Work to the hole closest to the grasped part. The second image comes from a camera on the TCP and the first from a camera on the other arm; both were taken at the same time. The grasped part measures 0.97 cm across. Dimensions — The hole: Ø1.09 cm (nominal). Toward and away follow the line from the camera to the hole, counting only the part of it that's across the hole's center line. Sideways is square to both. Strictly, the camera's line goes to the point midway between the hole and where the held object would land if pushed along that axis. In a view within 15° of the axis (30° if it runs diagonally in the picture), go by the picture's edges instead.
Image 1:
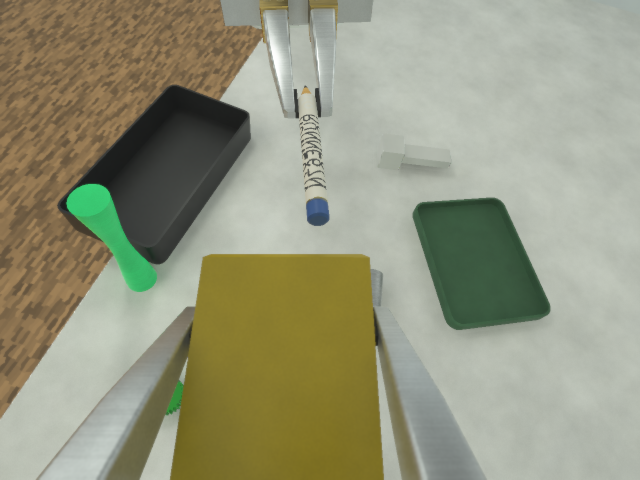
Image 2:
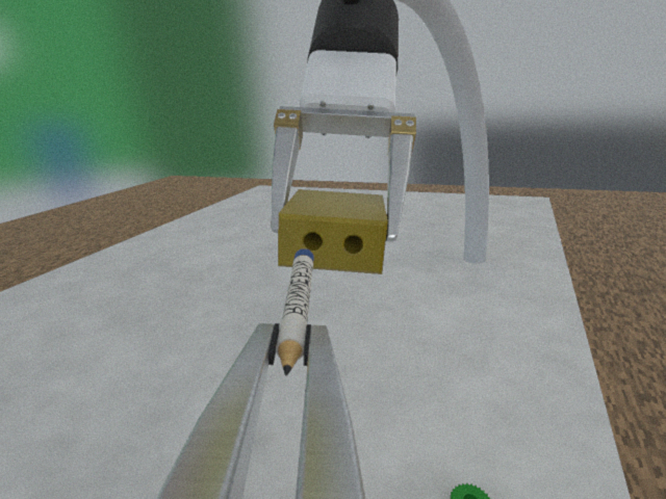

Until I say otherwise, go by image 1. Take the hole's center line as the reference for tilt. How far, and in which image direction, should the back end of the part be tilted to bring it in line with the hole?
5° to the right
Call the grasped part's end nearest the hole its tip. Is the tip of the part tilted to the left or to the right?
The tip is tilted to the right.
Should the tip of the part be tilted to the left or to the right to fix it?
The tip should be tilted to the left.
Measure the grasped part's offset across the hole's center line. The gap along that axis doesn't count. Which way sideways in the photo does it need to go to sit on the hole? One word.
left
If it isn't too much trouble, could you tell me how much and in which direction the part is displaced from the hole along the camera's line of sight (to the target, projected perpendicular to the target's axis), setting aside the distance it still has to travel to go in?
1 mm away from the camera
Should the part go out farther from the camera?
No
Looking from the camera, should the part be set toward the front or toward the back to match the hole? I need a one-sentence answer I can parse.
It should be set toward the front.
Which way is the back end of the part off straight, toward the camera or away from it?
Away from the camera, by 4°.
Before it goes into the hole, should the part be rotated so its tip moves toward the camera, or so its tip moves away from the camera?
It should be rotated so its tip moves away from the camera.
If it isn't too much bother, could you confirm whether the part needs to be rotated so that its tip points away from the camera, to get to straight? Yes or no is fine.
Yes
